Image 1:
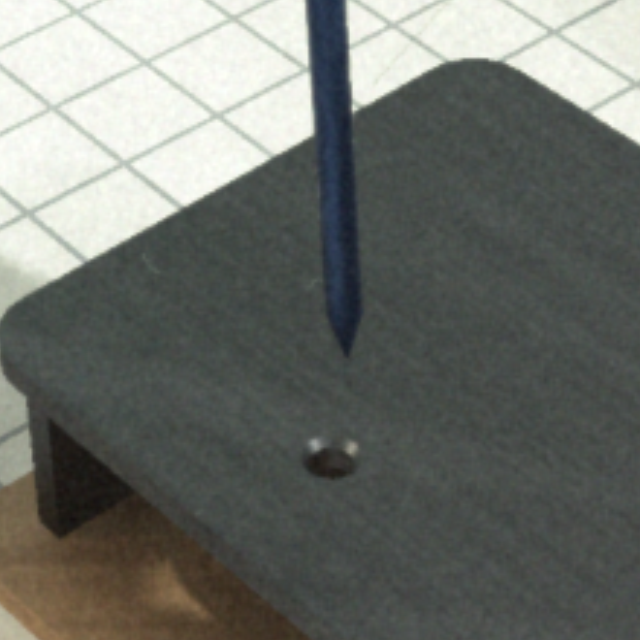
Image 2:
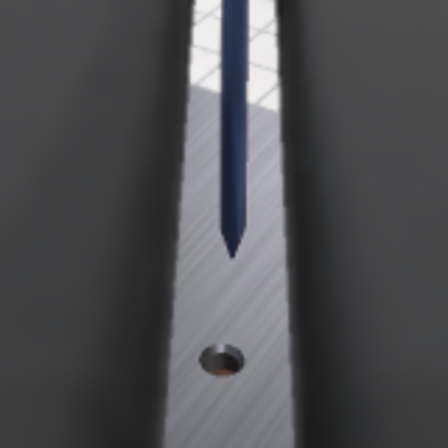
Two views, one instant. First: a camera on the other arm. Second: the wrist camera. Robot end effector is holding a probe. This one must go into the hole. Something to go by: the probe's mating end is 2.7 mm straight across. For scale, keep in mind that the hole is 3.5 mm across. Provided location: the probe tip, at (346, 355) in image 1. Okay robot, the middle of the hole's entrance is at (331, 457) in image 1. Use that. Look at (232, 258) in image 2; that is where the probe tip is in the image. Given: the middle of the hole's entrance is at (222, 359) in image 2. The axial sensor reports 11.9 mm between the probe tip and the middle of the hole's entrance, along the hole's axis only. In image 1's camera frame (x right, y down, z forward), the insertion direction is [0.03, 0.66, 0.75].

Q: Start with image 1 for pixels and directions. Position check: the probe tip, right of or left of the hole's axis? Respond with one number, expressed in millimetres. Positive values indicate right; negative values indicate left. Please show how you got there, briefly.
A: Tip at (346, 355), hole at (331, 457)
Gap along the axis ≈ 11.9 mm
Pushed straight in, it lands at (342, 469)
Its miss has a component of 11.8 px right
Scale that way ≈ 12.83 px/mm
Offset = 11.8 / 12.83 = 0.9 mm
So: 0.9
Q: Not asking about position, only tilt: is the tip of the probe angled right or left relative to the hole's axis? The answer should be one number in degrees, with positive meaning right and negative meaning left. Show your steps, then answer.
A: Tip at (346, 355)
20 mm back along its center line: (333, 132)
If it were straight, that would be at (354, 136)
The difference has a component of 20.8 px left
At about 14.79 px/mm, that's 20.8 / 14.79 = 1.4 mm
Its tail end leans asin(1.4 / 20) = 4° that way, so its tip points right
So: 4
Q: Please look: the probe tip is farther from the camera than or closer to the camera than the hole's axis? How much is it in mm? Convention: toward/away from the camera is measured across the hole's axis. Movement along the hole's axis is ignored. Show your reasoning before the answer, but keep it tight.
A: Image 1: tip at (346, 355), hole at (331, 457)
Image 2: tip at (232, 258), hole at (222, 359)
Let g be the gap along the axis, d the offset away from image 1's camera, and s the offset to the right in image 1
s ≈ 0.9 mm
In image 1 it looks 7.5 mm out along the axis: 0.71 g + 0.71 d = 7.5
In image 2 it looks 0.9 mm across the axis (right is positive): -0.95 d - 0.3 s = 0.9
Solving: g = 11.8 mm, d = -1.2 mm
So: 1.2 mm closer
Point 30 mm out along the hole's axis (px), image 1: (340, 147)
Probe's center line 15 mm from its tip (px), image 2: (233, 138)
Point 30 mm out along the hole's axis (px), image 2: (224, 111)
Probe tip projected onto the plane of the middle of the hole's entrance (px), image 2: (230, 351)
